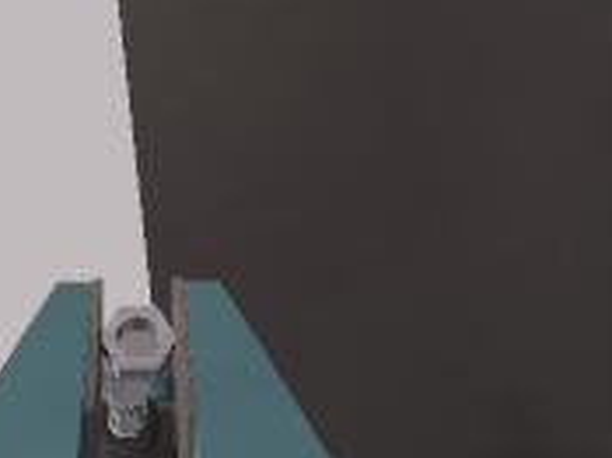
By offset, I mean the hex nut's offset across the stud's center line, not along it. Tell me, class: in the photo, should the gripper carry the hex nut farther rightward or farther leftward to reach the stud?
It should carry it farther leftward.

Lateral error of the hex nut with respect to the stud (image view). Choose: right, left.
Right

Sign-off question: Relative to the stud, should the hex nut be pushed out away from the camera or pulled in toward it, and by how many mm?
In toward the camera, 6.1 mm

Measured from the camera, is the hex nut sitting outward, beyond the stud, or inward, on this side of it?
Outward
